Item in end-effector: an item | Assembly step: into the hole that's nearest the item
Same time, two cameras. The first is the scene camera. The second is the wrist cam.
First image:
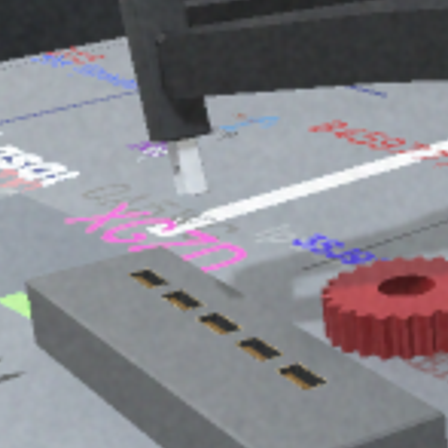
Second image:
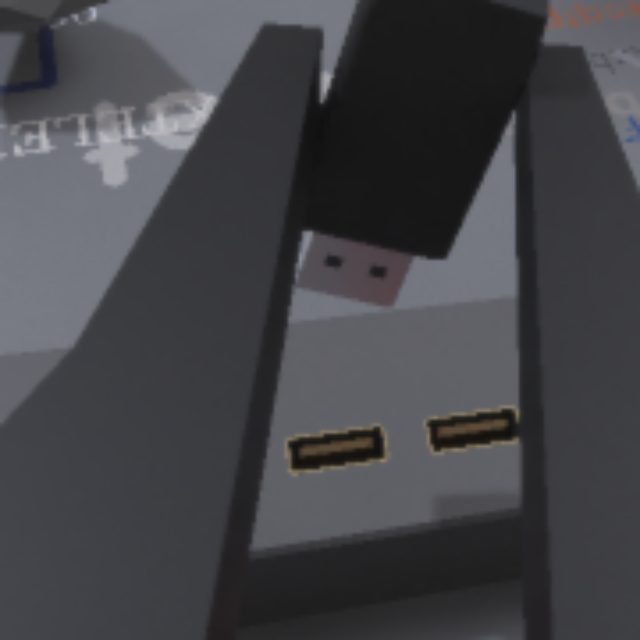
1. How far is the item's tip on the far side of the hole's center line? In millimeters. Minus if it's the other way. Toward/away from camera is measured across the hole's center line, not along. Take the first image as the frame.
-0.1

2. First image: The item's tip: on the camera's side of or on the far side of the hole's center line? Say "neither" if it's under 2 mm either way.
neither

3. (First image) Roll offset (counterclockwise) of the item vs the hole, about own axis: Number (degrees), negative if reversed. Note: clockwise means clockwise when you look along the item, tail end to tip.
-12

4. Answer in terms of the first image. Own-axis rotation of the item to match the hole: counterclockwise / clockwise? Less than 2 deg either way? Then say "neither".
Counterclockwise

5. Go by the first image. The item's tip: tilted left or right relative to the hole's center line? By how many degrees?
5 deg right

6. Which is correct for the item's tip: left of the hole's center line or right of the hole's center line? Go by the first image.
Left

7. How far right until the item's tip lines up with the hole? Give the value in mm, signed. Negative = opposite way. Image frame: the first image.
2.1

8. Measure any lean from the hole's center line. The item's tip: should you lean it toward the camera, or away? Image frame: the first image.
away

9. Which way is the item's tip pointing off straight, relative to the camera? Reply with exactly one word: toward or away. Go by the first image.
toward
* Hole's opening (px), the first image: [219, 323]
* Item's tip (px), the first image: [192, 193]
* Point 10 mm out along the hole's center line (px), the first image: [213, 281]
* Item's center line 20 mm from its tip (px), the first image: [172, 101]
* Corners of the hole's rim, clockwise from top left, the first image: [196, 318], [216, 312], [242, 328], [221, 334]
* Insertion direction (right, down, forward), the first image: [0.04, 0.92, 0.38]
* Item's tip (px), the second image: [344, 285]
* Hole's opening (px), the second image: [337, 449]
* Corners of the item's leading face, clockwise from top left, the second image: [297, 260], [394, 282], [392, 310], [292, 288]
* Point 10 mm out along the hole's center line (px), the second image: [338, 403]
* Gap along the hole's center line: 30.5 mm
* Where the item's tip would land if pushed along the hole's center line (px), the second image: [341, 436]
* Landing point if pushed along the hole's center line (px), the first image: [209, 324]
